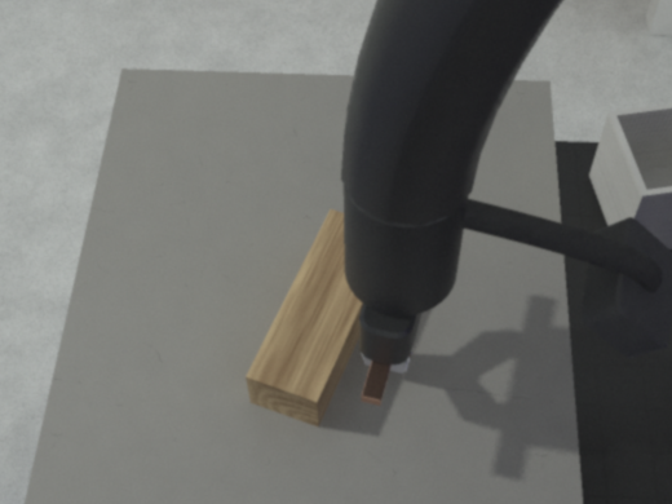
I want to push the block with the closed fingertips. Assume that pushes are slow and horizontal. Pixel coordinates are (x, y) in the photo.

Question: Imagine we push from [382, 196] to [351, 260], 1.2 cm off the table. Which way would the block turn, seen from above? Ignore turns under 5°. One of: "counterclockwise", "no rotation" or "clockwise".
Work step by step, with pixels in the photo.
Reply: In the photo, it goes mostly down.
The center of mass is at [324, 314].
The push's line passes through the center of mass.
Pushing down, through the center of mass, slides it with almost no turn.
Answer: no rotation
